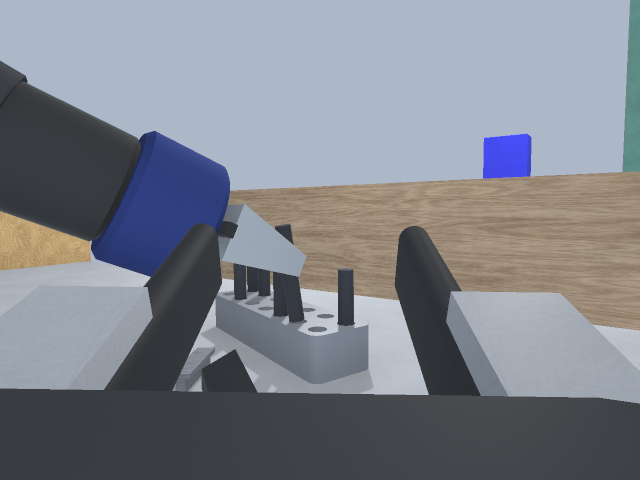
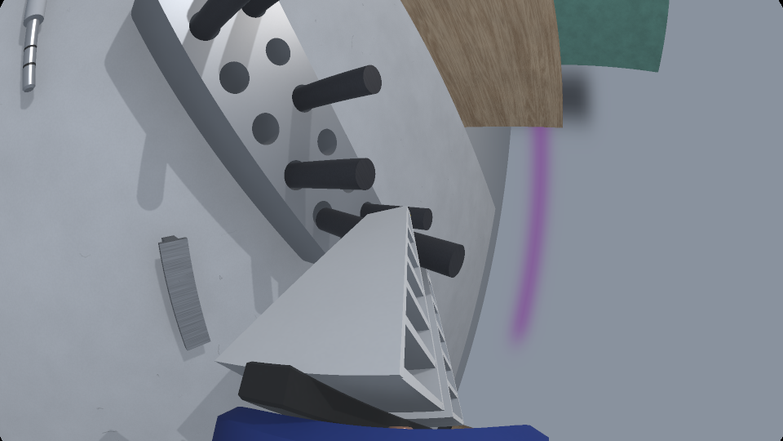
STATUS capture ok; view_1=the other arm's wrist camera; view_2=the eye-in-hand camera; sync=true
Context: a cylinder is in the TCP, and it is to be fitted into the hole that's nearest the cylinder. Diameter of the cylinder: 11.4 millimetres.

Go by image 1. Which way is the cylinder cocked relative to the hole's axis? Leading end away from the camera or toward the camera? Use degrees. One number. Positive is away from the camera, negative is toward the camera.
4.4

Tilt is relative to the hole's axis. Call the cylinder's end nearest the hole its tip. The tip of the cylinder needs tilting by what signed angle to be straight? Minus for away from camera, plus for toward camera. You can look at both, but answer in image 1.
+4.4°

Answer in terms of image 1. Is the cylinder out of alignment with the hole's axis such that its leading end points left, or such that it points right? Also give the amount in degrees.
7.5° right

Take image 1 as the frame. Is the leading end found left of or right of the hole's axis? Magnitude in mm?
0.8 mm left

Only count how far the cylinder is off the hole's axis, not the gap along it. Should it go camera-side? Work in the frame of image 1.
No.

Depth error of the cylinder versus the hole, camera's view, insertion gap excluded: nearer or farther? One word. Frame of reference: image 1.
nearer
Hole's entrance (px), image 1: [298, 321]
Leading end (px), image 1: [296, 319]
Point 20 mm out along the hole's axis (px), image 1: [297, 294]
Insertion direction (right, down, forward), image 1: [0.01, 1.00, 0.07]
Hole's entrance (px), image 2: [323, 214]
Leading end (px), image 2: [325, 219]
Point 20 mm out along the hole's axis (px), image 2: [353, 218]
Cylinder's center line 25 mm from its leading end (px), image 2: [360, 230]
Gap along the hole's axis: 2.0 mm
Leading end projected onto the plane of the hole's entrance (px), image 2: [322, 218]
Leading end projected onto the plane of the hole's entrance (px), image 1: [296, 322]

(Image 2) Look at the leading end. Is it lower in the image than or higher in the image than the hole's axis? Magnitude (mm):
2.1 mm lower

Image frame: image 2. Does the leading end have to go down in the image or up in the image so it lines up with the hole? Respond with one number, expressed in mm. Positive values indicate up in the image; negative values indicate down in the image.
2.1
